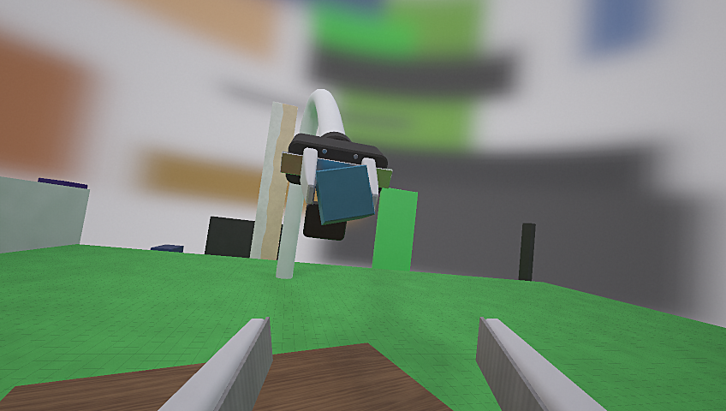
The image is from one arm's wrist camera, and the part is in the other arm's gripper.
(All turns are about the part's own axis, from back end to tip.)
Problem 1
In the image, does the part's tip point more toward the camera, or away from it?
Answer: Toward

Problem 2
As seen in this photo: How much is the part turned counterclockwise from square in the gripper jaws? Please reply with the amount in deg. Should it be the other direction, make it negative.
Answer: +16

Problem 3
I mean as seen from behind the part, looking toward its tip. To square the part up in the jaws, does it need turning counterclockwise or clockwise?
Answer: Counterclockwise

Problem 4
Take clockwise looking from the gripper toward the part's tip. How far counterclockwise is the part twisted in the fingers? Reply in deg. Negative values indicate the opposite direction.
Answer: -16
